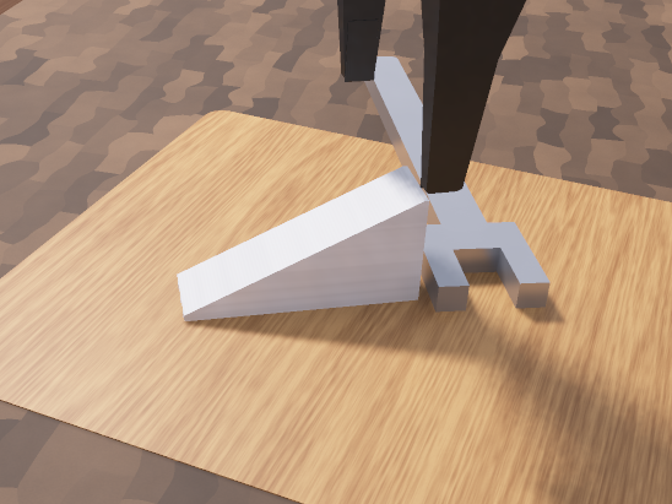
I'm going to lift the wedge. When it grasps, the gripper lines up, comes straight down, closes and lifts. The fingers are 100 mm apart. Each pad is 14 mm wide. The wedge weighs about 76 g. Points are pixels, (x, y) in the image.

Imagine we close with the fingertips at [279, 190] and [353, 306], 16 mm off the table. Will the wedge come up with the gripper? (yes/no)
yes
